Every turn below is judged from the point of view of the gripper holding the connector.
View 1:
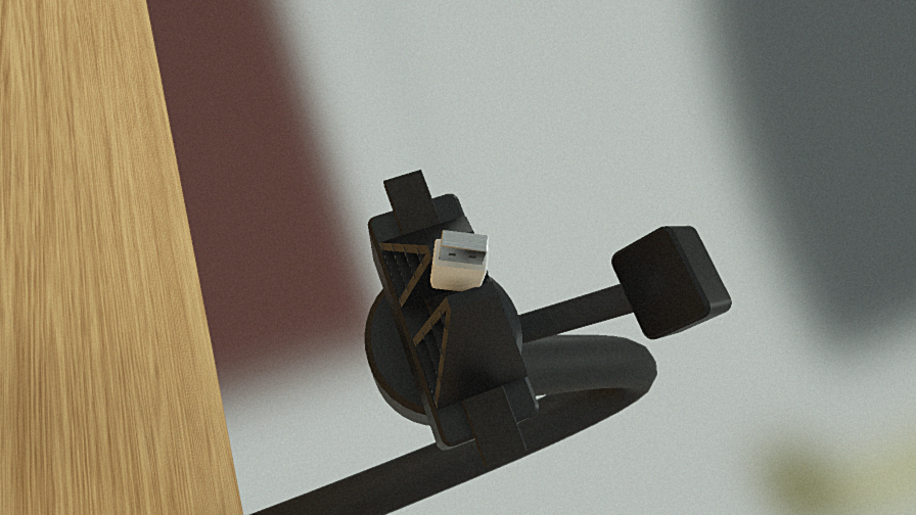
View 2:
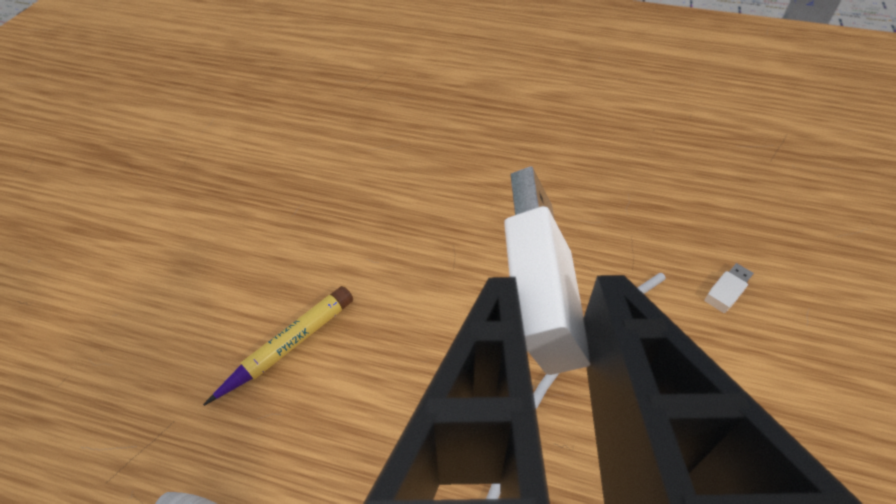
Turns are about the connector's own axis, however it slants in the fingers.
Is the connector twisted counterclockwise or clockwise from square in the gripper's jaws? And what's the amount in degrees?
Counterclockwise, 26 degrees
